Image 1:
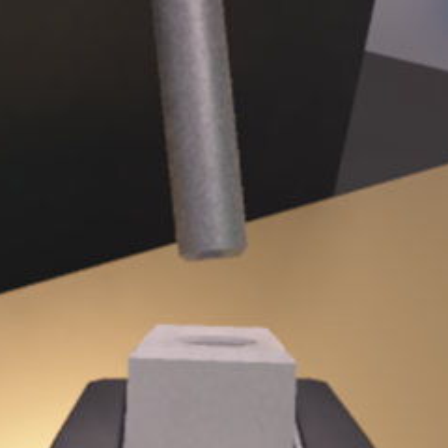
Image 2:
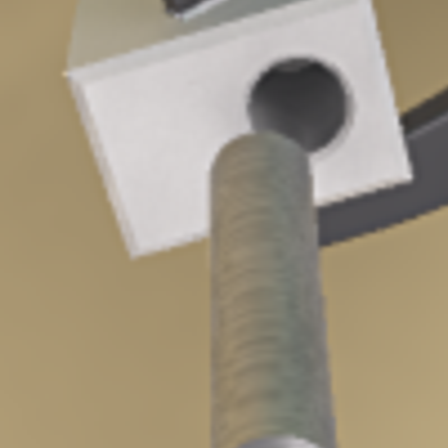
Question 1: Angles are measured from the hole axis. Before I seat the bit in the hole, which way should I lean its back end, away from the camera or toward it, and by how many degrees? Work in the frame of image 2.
Toward the camera, by 8 degrees.
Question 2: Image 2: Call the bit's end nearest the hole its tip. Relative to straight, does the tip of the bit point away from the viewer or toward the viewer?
toward
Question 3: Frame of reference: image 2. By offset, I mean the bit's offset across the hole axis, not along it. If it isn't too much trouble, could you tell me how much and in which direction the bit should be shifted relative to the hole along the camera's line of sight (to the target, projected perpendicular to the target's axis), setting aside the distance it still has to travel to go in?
1.4 mm toward the camera
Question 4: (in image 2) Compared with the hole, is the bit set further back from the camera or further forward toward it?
Further back
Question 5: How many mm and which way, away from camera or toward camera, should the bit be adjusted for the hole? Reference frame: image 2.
1.4 mm toward the camera.
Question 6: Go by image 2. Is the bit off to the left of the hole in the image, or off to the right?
It's off to the left.
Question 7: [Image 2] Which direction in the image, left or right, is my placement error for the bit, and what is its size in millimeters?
Left, 4.7 mm
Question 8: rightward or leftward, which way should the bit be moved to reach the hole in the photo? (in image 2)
rightward
